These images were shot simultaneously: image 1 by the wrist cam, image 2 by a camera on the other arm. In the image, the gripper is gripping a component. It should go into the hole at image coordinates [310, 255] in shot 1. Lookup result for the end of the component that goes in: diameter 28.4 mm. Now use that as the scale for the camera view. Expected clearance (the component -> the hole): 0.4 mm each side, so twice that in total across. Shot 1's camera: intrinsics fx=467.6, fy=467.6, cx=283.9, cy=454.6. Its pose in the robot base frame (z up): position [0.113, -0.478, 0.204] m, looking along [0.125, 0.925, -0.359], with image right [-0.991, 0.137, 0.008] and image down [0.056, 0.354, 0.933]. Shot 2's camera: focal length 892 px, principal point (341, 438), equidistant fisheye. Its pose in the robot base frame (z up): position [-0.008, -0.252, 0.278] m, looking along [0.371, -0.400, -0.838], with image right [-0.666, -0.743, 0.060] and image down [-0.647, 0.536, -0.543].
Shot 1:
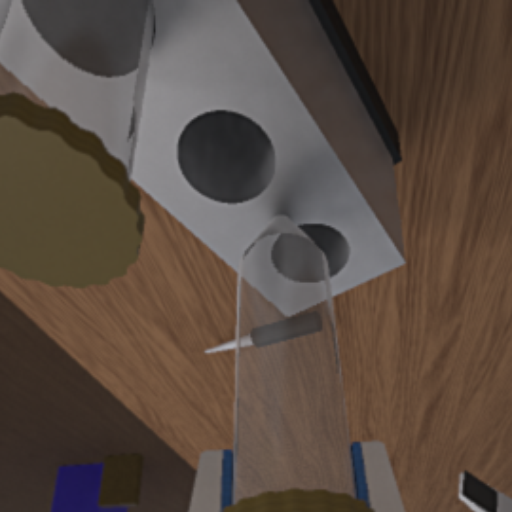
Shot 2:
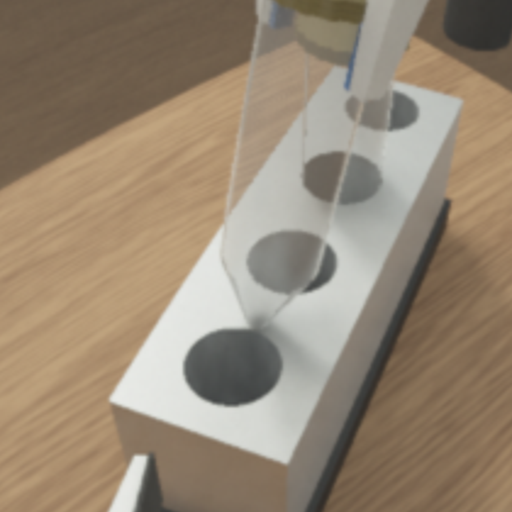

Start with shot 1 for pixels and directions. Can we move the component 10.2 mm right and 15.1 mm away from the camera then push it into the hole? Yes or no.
No. Tilt the component's tail end 9° away from the camera, pivoting on its leading end. Then make that move, and guide it straight in.
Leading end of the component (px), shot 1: (280, 224)
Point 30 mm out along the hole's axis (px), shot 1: (312, 322)
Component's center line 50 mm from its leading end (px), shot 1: (286, 331)
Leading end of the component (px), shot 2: (257, 319)
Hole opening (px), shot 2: (232, 365)
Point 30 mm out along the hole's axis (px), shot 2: (228, 296)
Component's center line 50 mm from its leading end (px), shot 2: (284, 188)
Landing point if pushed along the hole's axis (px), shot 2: (257, 321)
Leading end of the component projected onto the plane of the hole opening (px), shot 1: (280, 223)
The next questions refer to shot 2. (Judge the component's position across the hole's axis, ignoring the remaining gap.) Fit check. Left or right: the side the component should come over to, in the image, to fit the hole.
Left
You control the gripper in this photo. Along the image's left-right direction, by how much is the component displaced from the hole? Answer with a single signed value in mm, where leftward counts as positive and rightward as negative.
-7.8 mm
